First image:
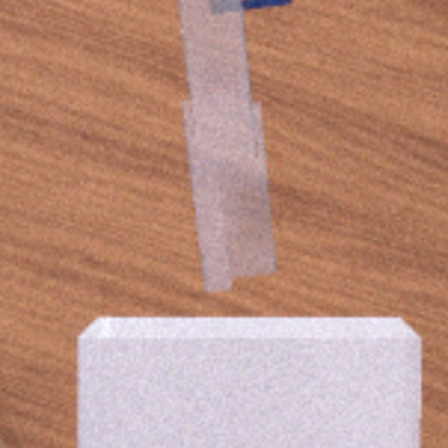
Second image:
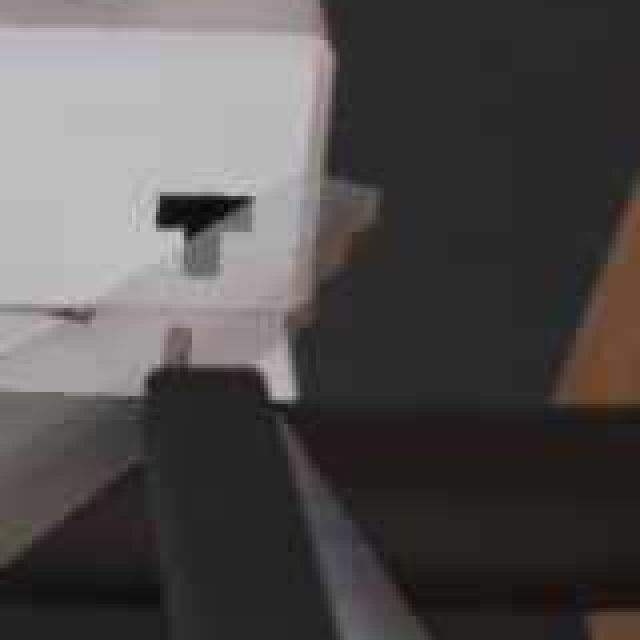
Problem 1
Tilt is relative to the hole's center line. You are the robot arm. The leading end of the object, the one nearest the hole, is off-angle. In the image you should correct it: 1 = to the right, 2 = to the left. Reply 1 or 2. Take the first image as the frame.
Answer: 2

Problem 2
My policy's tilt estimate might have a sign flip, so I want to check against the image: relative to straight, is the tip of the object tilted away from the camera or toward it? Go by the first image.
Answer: The tip is tilted away from the camera.

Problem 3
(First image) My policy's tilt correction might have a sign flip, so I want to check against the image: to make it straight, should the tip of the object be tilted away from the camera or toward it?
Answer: The tip should be tilted toward the camera.

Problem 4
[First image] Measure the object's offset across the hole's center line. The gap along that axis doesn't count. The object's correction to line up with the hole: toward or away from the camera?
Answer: Toward

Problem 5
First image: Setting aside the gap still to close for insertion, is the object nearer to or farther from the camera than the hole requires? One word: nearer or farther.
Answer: farther

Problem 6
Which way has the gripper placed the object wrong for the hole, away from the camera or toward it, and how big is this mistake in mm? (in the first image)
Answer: Away from the camera, 10.0 mm.

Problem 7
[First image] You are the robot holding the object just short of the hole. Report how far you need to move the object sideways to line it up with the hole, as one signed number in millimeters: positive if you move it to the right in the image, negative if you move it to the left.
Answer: +5.2 mm

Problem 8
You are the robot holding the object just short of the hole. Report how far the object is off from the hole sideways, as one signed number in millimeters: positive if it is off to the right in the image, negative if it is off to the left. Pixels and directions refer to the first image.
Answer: -5.2 mm
